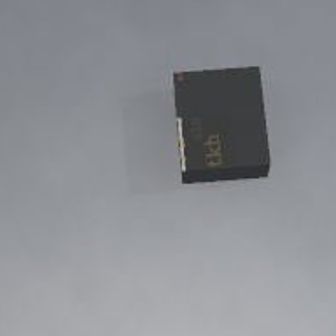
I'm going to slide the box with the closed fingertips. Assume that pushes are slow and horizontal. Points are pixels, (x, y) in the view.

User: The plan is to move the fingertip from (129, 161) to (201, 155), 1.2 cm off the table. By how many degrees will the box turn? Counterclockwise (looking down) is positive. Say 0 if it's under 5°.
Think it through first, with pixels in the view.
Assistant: In the view, it goes mostly right.
The center of mass is at (220, 125).
The push's line passes below the center of mass.
Pushing right, below the center of mass, turns it counterclockwise.
Answer: 20
